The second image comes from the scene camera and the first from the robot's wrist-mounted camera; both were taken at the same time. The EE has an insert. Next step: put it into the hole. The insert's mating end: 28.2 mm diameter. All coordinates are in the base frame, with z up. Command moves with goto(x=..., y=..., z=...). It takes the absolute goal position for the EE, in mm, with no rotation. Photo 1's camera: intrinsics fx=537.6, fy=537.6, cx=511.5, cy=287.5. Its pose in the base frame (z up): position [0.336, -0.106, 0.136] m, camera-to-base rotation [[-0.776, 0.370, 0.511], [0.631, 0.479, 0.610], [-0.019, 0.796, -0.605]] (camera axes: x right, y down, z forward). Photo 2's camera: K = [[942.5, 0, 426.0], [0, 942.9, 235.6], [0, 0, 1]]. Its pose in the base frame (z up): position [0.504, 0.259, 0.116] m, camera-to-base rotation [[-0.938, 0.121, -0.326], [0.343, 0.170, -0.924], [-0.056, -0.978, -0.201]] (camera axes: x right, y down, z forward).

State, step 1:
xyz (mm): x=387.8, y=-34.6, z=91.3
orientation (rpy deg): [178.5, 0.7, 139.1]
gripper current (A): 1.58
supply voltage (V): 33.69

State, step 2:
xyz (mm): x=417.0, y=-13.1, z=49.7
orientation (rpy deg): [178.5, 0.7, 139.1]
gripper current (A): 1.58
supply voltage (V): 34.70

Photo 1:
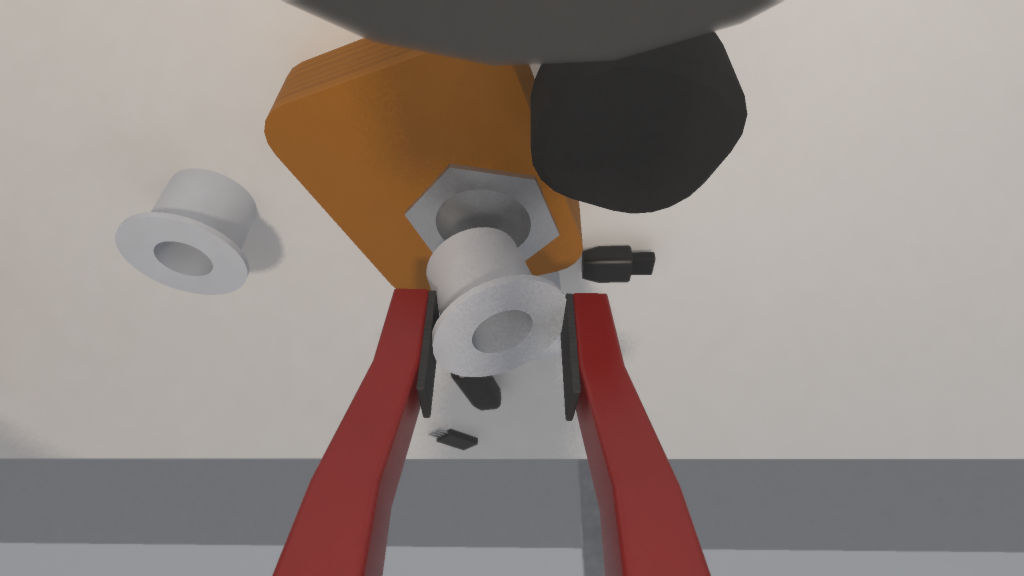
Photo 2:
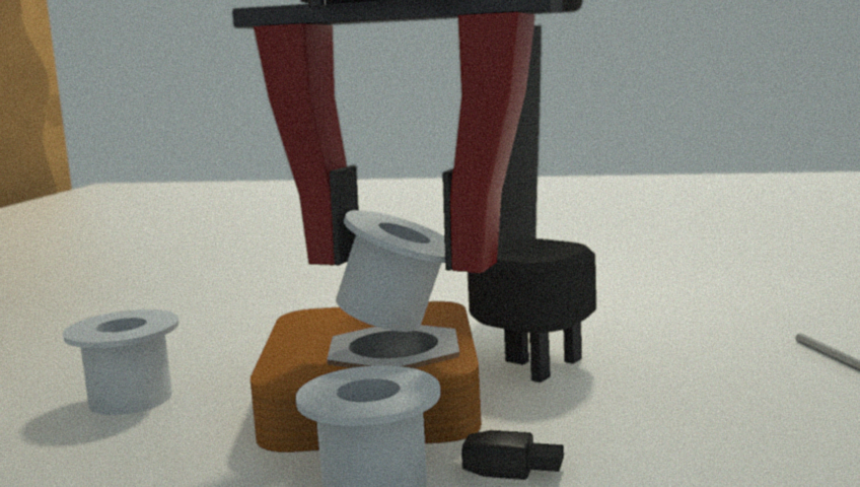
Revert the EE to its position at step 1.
goto(x=387.8, y=-34.6, z=91.3)
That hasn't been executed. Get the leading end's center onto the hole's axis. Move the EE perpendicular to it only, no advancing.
goto(x=412.0, y=-14.9, z=49.7)
